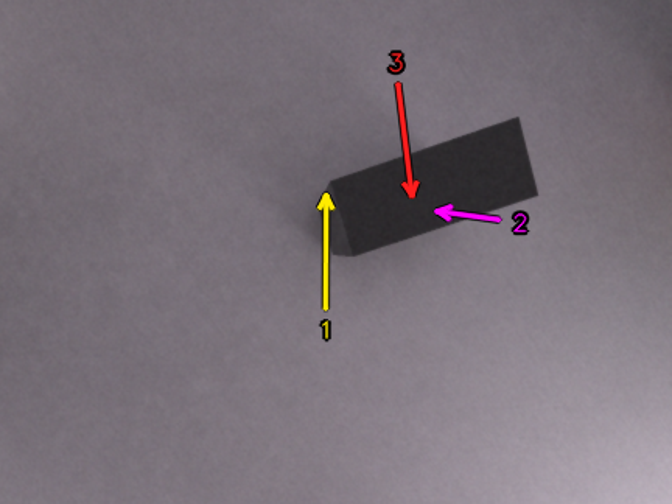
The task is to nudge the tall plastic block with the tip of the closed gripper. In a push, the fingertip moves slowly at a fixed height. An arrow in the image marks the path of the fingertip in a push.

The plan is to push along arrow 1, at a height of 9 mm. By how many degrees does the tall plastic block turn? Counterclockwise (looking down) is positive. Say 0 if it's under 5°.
-41
